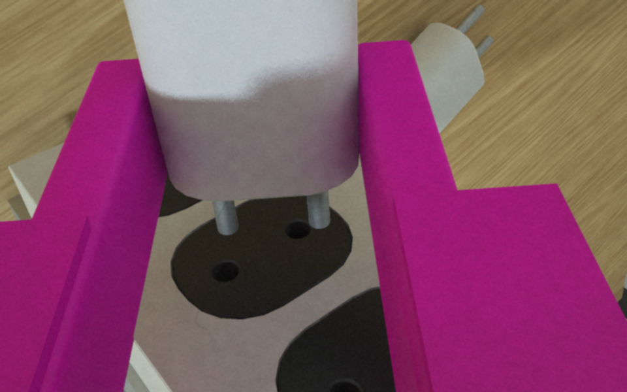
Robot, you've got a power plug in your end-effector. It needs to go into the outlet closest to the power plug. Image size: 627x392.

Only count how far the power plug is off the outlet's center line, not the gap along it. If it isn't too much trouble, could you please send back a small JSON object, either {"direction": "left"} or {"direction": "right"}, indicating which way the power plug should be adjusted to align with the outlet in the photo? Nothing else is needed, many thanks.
{"direction": "left"}

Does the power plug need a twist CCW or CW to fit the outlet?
It needs a 36° twist CCW.

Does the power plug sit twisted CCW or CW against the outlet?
It sits twisted 36° CW.

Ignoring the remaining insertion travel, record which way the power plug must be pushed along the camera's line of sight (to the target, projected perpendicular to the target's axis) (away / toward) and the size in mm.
Away, 1 mm

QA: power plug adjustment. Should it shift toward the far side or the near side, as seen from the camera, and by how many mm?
Far side, 1 mm

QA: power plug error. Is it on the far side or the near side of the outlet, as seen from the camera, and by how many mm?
Near side, 1 mm
